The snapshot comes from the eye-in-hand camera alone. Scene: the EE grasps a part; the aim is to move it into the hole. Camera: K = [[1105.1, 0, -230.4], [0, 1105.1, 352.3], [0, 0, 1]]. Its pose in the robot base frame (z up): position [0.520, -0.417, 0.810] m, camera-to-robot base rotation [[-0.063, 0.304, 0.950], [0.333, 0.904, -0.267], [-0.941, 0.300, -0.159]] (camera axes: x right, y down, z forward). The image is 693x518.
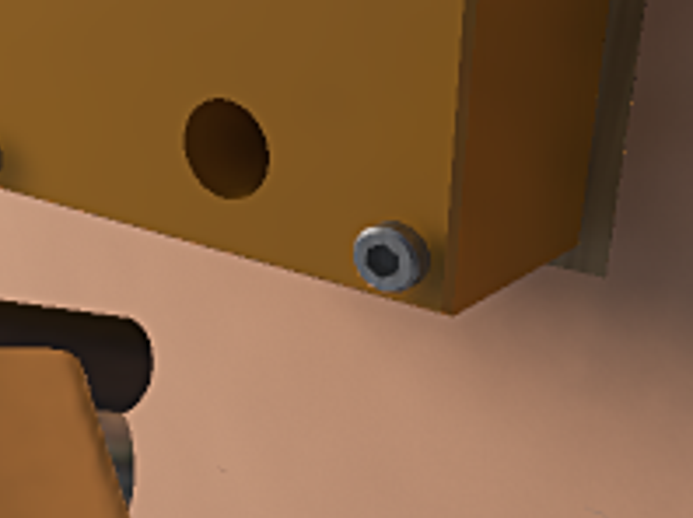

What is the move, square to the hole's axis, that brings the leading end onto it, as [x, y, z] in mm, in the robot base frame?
[0.2, -15.9, 2.5]
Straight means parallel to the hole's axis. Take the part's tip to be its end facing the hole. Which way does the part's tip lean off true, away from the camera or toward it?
Away
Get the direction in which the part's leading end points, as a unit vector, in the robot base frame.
[0.34, 0.29, -0.90]
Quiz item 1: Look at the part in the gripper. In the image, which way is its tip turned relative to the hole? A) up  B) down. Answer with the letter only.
B
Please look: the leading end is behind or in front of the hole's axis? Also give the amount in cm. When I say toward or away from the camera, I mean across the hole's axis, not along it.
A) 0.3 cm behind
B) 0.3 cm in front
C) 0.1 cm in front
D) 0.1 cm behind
B
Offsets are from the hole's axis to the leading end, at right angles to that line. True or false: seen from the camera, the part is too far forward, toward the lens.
True
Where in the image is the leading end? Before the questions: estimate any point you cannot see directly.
[125, 366]
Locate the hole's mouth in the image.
[224, 150]
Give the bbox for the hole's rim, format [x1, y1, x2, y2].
[183, 98, 268, 199]
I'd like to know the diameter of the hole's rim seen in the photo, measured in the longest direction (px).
104
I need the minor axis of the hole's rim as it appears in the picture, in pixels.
81
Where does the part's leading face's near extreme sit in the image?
[153, 358]
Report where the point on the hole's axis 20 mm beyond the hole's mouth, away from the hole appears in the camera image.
[86, 210]
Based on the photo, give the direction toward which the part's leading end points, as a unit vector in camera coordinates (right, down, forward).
[0.92, 0.10, 0.39]
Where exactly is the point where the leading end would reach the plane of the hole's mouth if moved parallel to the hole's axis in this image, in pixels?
[312, 271]
